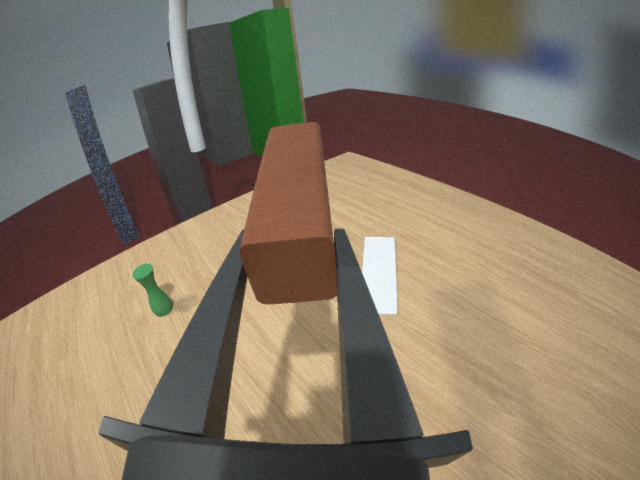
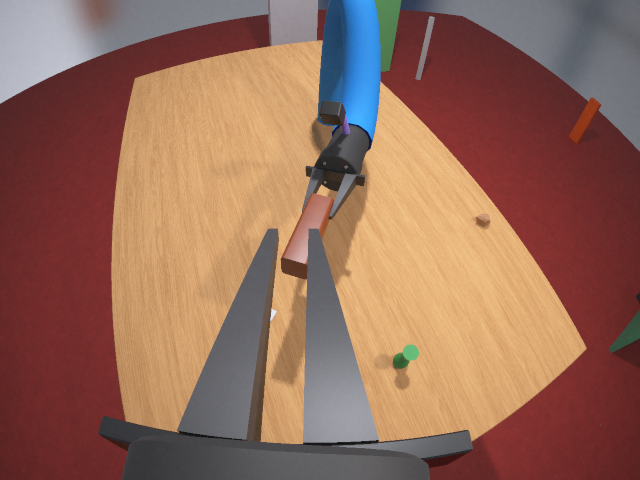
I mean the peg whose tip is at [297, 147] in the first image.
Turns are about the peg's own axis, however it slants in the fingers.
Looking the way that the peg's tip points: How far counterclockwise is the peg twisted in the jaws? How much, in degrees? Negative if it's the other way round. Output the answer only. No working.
+6
